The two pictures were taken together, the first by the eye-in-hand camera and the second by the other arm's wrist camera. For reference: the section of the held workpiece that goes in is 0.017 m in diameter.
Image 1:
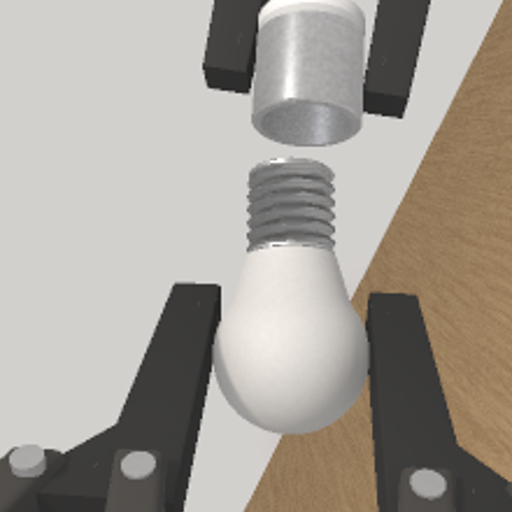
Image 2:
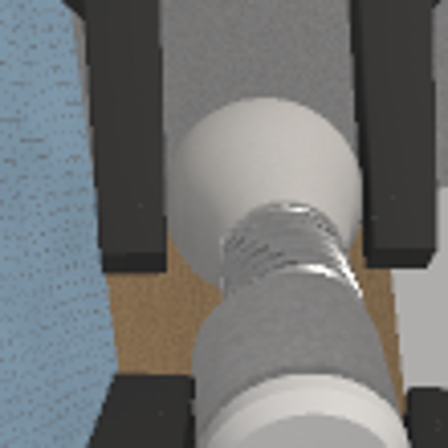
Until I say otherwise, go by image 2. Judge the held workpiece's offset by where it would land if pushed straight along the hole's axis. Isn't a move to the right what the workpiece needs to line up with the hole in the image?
No
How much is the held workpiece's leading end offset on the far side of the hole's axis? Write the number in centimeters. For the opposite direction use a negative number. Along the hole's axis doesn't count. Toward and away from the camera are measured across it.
0.2
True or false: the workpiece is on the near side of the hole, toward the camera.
False
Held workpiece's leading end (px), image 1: x=291, y=173
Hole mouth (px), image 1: x=306, y=125
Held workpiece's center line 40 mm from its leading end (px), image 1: x=290, y=381
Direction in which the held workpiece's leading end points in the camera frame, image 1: [0.01, -0.97, 0.24]
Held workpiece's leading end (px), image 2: x=299, y=327
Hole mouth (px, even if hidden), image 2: x=286, y=358
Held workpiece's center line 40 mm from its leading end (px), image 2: x=259, y=185
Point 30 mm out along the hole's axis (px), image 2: x=266, y=236
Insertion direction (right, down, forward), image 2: [0.06, 0.54, -0.84]
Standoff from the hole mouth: 0.9 cm
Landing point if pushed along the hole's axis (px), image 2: x=307, y=369
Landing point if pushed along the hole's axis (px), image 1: x=293, y=128
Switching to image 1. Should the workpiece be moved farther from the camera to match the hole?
No
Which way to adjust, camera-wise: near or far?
Near.
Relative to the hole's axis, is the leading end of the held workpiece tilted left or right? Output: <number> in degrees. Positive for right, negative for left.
-2.9
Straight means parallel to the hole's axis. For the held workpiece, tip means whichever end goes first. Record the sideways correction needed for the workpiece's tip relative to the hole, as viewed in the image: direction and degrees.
Right, 2.9°
